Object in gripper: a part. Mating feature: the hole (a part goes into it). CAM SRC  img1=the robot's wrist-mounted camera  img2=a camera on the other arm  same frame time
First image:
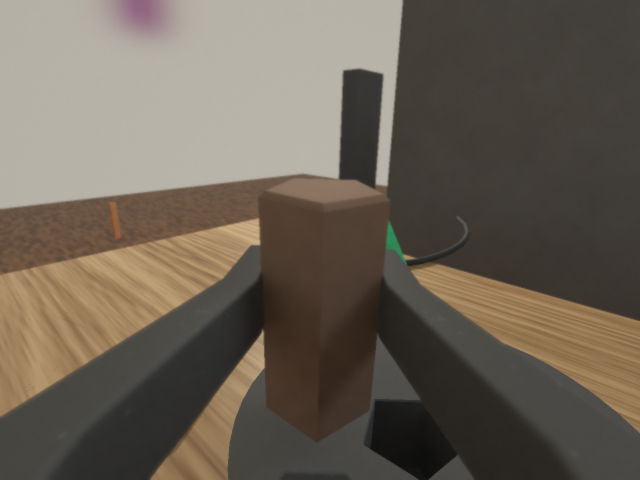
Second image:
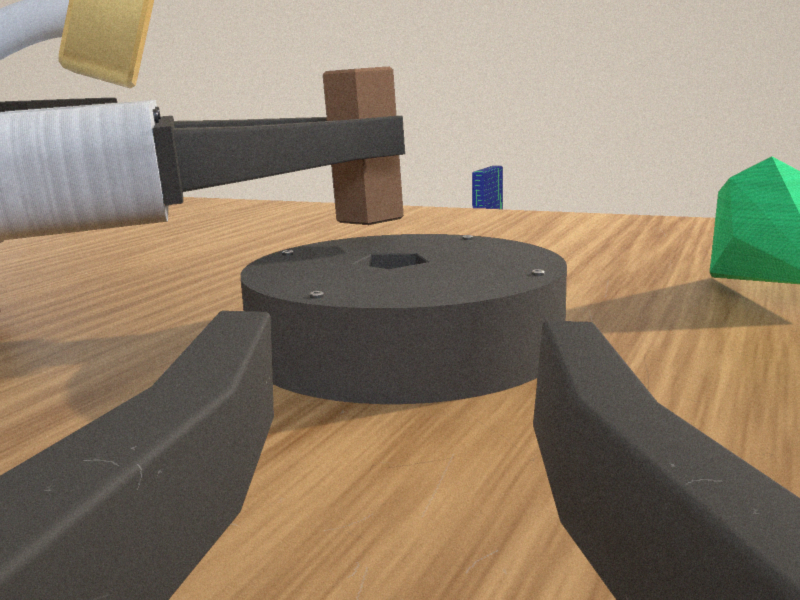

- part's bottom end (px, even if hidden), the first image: (318, 399)
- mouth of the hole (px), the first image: (410, 431)
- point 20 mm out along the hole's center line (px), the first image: (418, 373)
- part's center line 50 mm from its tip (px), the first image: (323, 224)
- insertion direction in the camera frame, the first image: [-0.02, 0.95, 0.31]
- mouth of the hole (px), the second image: (391, 260)
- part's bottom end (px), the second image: (371, 219)
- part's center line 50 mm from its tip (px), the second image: (360, 90)
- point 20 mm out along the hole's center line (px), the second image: (389, 206)
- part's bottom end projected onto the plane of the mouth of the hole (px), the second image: (372, 247)
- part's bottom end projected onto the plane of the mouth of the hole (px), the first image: (317, 431)

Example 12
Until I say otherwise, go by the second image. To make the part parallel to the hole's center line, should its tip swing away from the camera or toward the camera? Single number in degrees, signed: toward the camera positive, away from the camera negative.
1

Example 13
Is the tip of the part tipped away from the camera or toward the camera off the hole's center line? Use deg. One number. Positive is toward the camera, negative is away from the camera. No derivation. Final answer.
-1

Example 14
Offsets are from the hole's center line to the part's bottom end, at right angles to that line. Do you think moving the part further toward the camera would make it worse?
No

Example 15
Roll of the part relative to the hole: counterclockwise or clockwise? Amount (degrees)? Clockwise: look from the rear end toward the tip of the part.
0°

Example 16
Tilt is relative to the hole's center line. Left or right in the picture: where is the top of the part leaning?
Left

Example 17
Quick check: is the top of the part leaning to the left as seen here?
Yes.

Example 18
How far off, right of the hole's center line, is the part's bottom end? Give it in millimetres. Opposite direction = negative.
-7.3
